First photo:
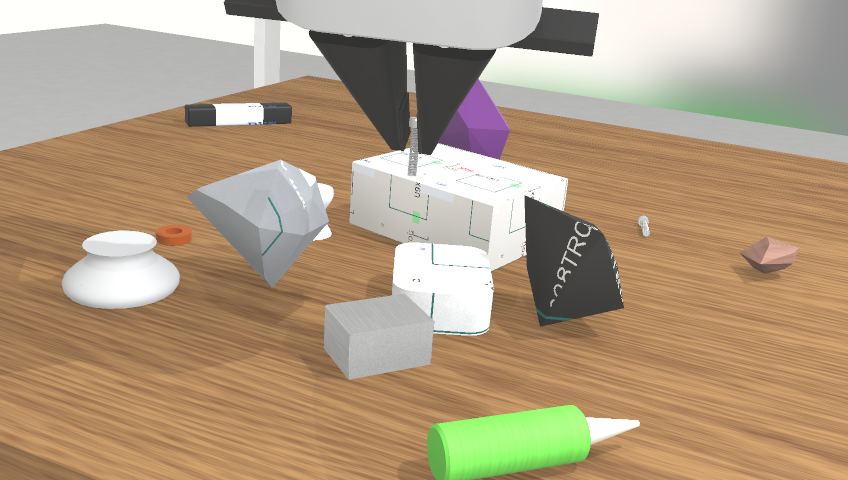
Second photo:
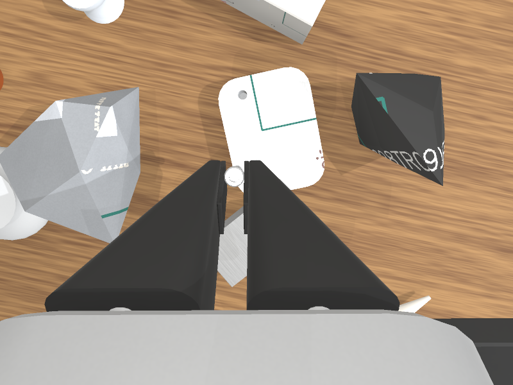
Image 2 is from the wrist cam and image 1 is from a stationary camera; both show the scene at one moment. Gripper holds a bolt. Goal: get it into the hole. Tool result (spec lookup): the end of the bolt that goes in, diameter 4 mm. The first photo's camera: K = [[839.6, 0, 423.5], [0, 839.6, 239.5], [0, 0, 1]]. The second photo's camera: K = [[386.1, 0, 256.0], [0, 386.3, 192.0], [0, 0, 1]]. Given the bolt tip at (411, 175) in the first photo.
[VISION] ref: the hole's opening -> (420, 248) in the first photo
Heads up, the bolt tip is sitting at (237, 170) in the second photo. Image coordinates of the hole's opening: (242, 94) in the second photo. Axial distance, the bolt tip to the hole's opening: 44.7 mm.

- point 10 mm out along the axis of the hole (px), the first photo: (422, 229)
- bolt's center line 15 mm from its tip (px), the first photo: (415, 140)
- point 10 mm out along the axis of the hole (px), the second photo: (241, 93)
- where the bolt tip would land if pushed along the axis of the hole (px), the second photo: (241, 160)
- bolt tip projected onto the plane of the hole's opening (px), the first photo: (404, 272)
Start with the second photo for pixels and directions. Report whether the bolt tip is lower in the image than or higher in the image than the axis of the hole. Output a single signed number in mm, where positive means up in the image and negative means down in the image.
-31
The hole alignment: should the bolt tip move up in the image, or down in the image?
up
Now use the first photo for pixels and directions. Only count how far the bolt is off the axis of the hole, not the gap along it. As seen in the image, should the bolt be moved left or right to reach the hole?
Right
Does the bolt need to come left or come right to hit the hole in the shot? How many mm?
Right, 6 mm
